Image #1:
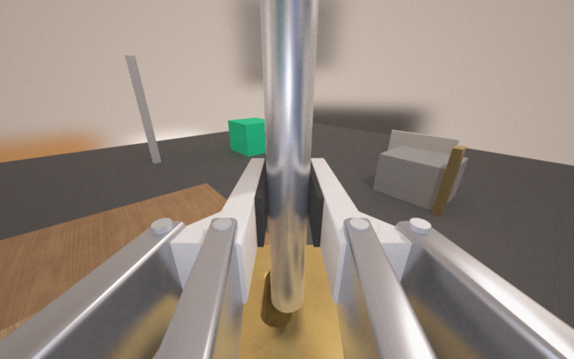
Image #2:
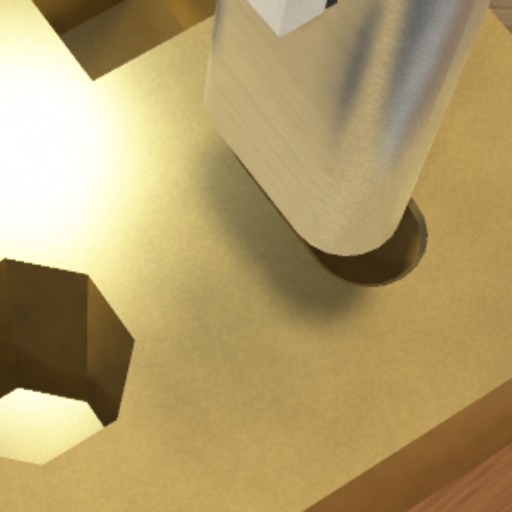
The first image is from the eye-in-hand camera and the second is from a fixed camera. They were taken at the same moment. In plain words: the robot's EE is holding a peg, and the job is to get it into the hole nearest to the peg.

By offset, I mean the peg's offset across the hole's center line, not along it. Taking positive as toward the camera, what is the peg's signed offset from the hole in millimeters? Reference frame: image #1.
+2 mm
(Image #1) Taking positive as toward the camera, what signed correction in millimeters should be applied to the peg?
-2 mm
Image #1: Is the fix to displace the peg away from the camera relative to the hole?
Yes
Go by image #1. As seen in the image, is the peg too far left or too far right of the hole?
Too far right
